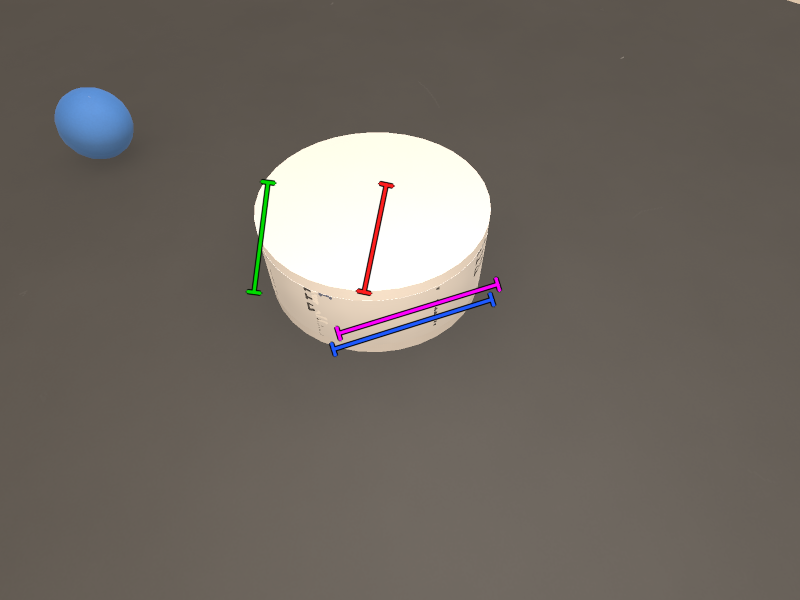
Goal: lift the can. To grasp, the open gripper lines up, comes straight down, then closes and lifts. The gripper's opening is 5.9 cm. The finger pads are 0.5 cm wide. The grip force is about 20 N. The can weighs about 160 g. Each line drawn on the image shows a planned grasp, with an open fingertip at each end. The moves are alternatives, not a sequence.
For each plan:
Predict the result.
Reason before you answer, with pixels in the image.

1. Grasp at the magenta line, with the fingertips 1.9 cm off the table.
Open fingertips: (338, 333) and (497, 284)
Way in: clear.
The fingers overlap it by 1.6 cm from their tips.
They only catch its edge, so the first finger pushes it aside.
Answer: A finger catches its edge, and pushes it aside.

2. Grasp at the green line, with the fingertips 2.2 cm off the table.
Open fingertips: (268, 182) and (253, 292)
Way in: clear.
The fingers overlap it by 1.3 cm from their tips.
They only catch its edge, so the first finger pushes it aside.
Answer: A finger catches its edge, and pushes it aside.
